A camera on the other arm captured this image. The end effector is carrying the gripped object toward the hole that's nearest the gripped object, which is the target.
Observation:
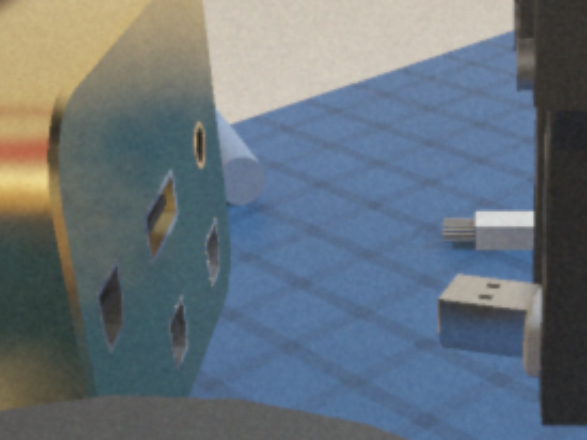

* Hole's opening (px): [112, 308]
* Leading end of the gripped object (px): [446, 312]
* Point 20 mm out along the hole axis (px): [264, 308]
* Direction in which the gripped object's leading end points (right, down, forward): [-0.94, -0.14, 0.31]
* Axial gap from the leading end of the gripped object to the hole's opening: 44 mm
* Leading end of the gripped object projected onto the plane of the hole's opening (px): [113, 312]
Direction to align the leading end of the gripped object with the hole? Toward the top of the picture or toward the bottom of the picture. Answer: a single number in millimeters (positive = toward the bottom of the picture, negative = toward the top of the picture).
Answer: -1
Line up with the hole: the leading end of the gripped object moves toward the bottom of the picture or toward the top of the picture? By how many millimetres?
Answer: 1 mm up
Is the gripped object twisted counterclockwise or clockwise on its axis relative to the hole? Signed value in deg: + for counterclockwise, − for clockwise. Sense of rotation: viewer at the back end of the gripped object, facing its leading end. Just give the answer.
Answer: -4
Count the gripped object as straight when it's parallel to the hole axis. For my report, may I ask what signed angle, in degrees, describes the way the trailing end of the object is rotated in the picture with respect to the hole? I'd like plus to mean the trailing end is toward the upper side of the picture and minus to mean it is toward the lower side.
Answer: -7°
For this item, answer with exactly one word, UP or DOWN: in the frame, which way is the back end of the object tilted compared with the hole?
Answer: DOWN
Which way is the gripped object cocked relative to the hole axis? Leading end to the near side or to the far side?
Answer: Far side
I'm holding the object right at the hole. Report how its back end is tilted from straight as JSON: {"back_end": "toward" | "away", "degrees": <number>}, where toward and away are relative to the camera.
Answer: {"back_end": "toward", "degrees": 15}
